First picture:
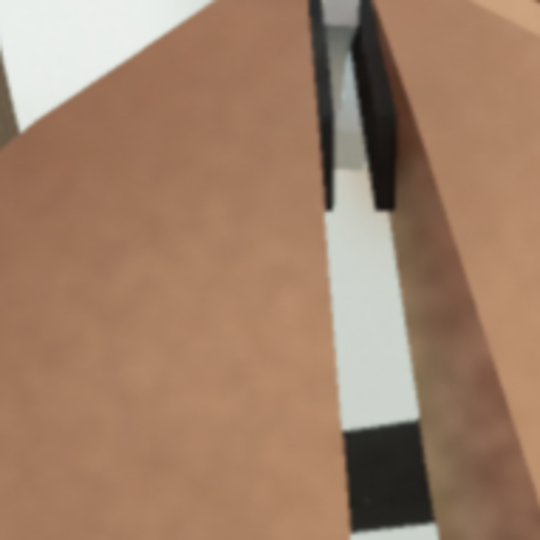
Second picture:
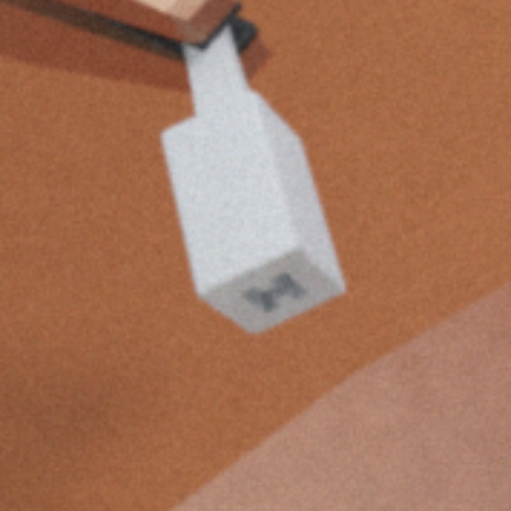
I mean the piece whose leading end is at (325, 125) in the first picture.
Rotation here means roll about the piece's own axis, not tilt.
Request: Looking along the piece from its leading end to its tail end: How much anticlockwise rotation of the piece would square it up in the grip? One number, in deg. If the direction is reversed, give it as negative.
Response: -5

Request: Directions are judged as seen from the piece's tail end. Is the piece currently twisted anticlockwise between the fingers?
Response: no

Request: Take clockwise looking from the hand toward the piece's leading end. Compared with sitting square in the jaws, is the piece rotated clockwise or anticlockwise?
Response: clockwise
